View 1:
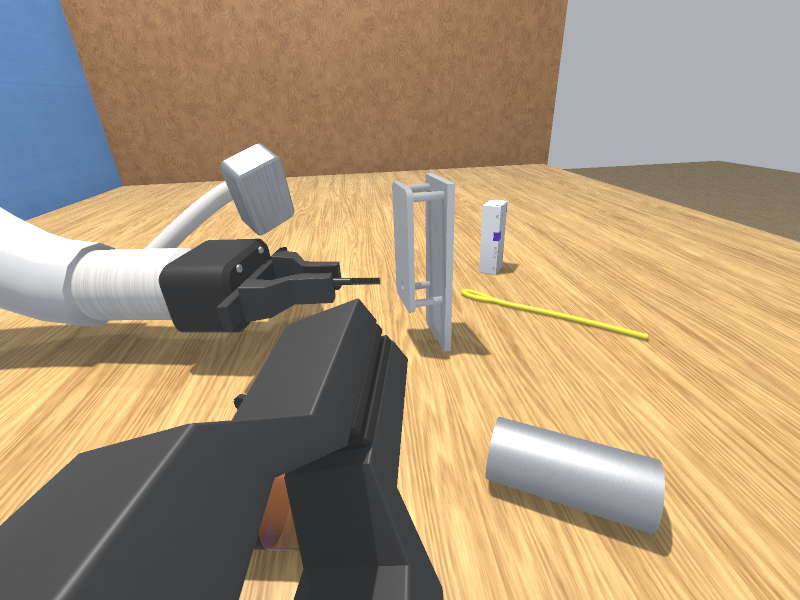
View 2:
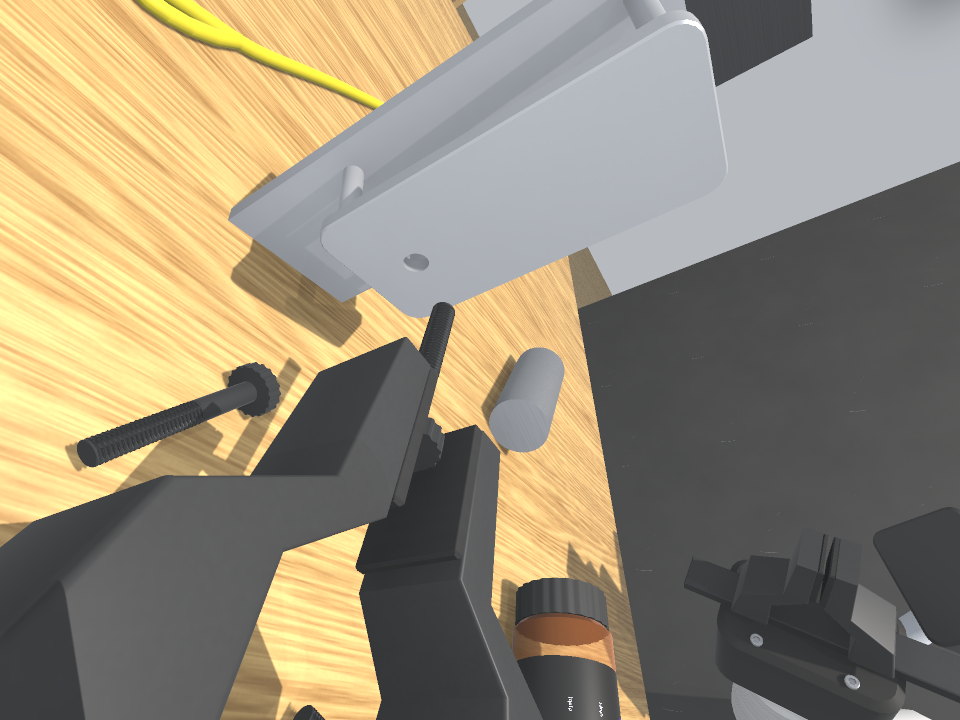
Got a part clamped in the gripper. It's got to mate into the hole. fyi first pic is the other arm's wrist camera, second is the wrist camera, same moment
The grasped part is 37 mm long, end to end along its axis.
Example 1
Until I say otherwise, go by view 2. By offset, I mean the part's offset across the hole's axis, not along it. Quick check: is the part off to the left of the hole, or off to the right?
It's off to the right.
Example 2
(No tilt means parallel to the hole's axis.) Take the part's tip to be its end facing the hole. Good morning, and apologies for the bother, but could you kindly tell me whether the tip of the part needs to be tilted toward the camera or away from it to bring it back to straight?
Toward
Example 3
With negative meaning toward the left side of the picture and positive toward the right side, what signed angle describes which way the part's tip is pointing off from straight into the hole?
+11.8°
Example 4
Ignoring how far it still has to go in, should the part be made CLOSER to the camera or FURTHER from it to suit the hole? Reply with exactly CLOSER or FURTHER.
FURTHER
